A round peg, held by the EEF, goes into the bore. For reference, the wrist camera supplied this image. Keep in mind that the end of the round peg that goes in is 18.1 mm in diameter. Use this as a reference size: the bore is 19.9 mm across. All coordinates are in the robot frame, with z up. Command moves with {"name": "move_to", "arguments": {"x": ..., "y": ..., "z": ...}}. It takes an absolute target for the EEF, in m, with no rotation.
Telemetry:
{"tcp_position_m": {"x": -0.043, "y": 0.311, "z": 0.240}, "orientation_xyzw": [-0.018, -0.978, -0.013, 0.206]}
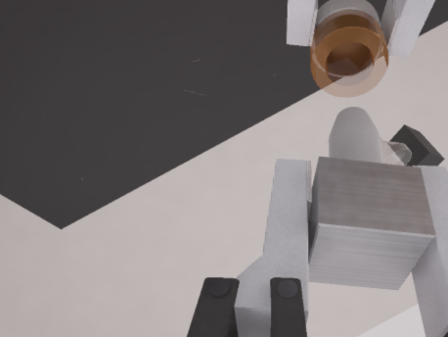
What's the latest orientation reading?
[-0.018, -0.978, -0.013, 0.206]
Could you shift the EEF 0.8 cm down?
{"name": "move_to", "arguments": {"x": -0.043, "y": 0.311, "z": 0.232}}
